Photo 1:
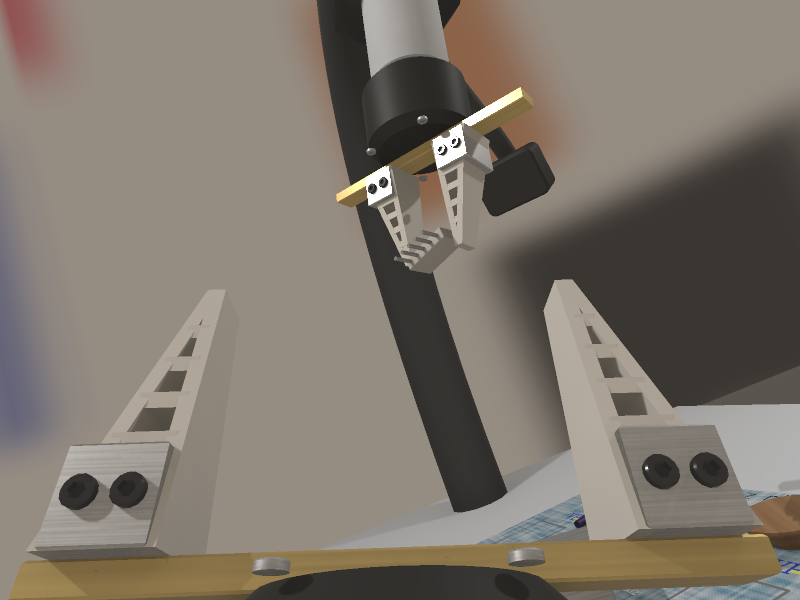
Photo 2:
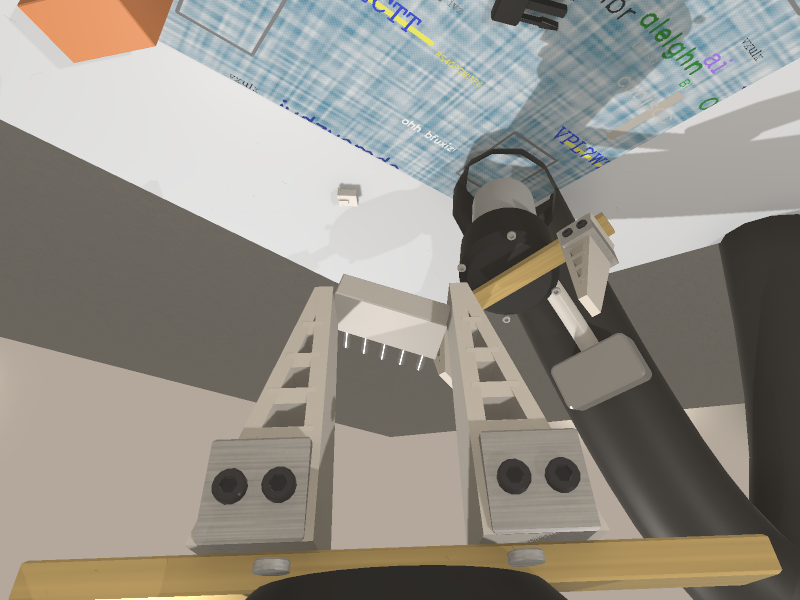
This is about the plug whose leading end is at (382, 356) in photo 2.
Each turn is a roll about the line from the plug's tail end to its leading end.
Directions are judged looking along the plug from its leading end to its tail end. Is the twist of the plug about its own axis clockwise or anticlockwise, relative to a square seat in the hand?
Anticlockwise
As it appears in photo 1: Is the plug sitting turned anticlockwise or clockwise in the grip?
Anticlockwise
